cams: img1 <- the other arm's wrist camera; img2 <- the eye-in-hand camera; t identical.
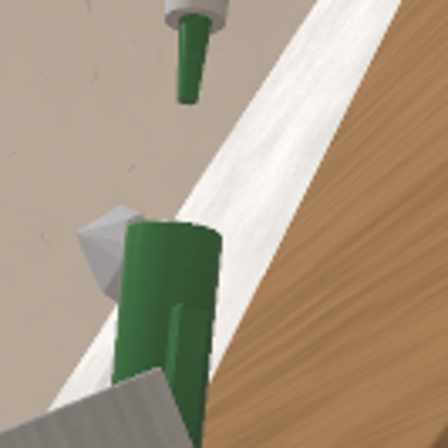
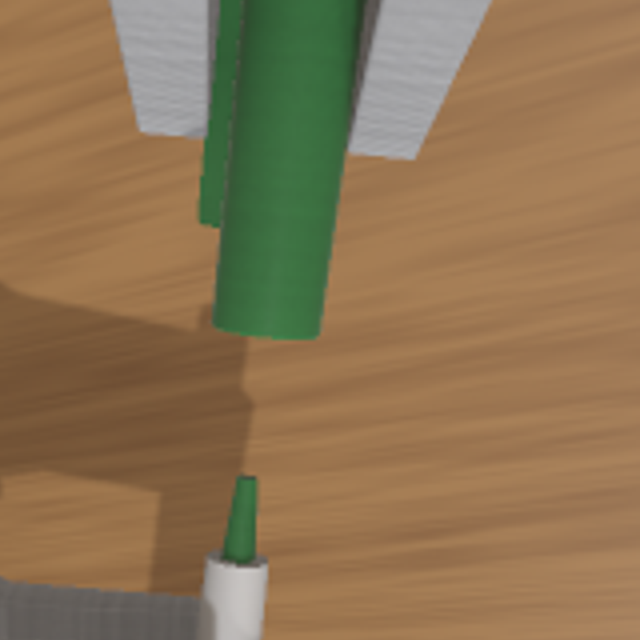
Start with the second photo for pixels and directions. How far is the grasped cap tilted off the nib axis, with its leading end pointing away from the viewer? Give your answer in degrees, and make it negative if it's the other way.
0
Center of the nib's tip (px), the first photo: (187, 101)
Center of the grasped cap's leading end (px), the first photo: (174, 231)
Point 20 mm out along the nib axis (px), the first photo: (169, 284)
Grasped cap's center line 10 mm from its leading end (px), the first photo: (165, 322)
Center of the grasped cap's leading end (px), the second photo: (265, 332)
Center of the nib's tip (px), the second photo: (247, 477)
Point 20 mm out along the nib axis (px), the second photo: (272, 268)
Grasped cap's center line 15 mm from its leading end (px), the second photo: (285, 160)
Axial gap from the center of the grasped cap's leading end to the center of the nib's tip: 14 mm
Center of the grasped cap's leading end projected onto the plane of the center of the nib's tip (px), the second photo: (247, 477)
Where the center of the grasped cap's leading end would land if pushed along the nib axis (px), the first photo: (187, 101)
